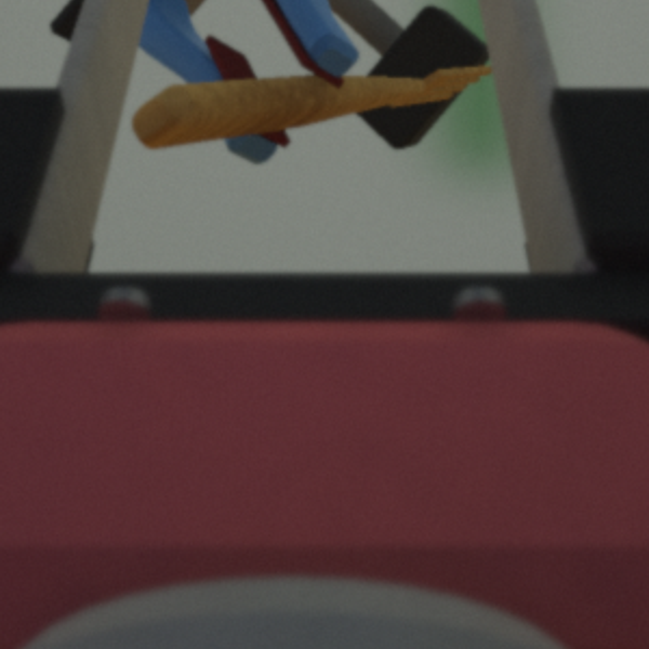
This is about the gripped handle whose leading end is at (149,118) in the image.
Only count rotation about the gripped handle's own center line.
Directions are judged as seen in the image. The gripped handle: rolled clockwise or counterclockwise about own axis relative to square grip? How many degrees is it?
Clockwise, 18°
